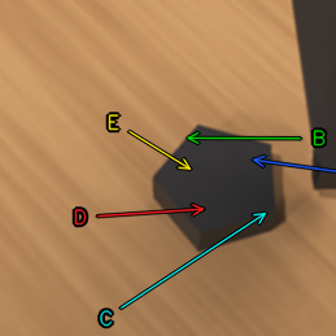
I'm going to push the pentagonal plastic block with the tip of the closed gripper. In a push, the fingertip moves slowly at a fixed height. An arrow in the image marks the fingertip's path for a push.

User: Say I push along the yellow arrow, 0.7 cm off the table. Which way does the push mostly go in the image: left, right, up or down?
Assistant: right

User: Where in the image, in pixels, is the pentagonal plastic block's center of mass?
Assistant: (218, 187)

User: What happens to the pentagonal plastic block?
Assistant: It slides along with almost no turn.
